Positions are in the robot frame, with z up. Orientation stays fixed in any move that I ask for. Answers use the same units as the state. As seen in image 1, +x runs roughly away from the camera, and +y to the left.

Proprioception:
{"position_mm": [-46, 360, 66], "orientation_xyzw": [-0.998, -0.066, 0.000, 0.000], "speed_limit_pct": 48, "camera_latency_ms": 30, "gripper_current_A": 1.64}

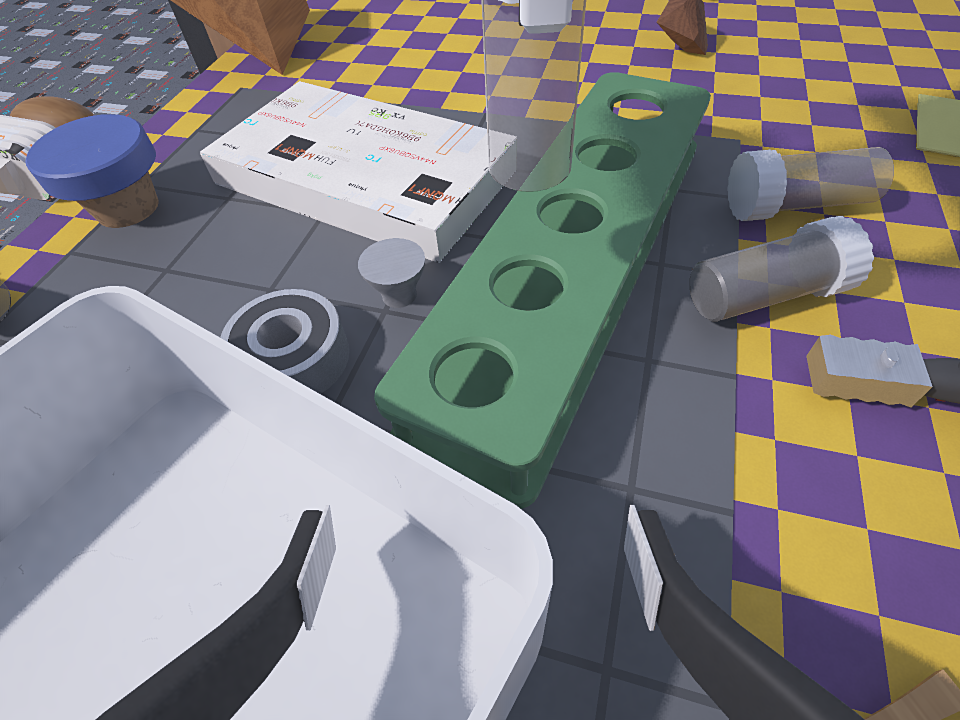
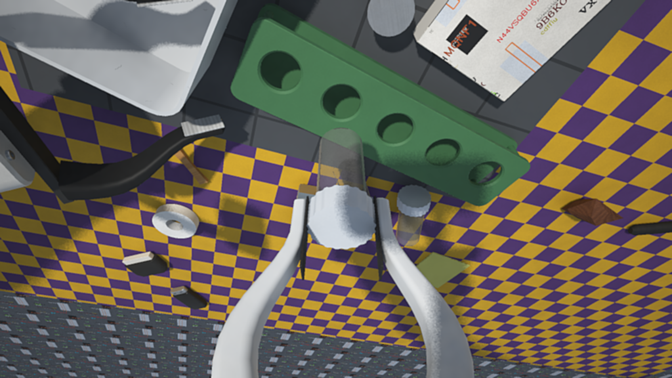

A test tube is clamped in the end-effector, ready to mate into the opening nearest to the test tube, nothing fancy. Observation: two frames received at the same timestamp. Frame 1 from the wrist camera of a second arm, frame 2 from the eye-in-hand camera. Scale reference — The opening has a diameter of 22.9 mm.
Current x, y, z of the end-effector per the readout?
[-46, 360, 66]
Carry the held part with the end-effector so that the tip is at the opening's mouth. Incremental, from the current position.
[0, 0, -41]
